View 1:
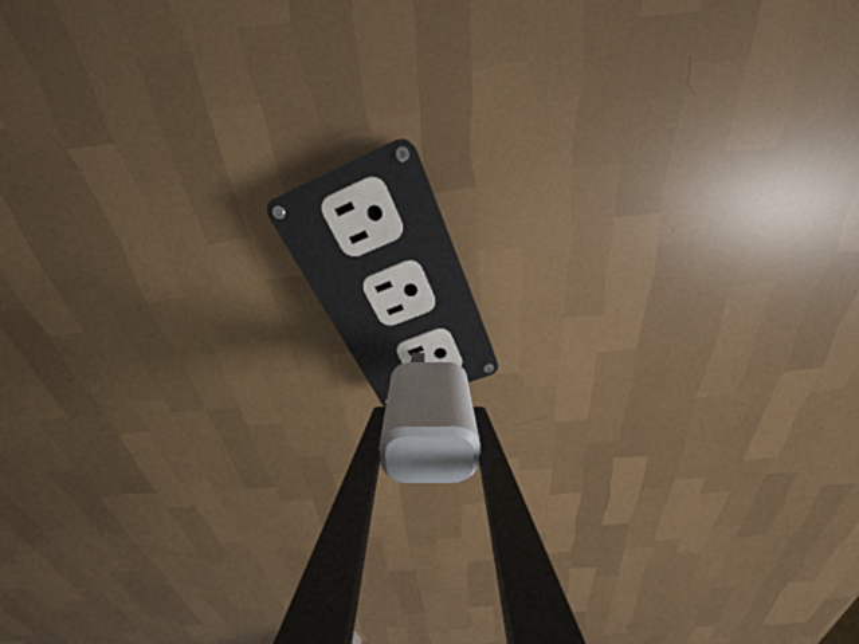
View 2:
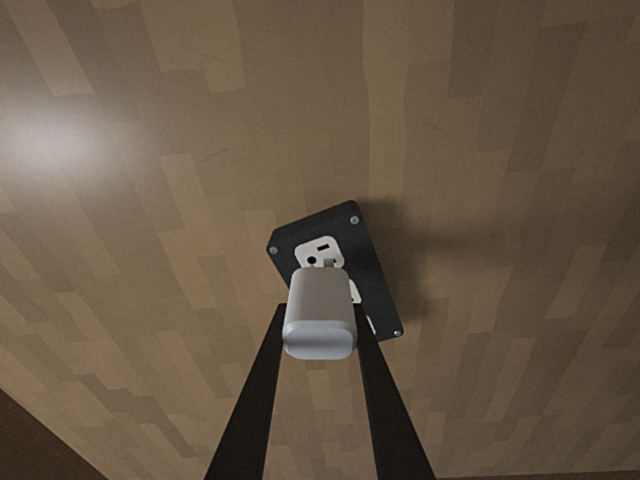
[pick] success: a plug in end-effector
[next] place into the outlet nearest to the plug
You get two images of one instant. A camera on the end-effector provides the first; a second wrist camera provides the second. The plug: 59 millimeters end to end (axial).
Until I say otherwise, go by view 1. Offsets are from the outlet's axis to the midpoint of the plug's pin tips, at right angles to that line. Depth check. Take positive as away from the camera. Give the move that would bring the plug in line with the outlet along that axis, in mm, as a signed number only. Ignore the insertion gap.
+1
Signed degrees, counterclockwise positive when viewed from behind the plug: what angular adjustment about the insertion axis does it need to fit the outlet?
+23
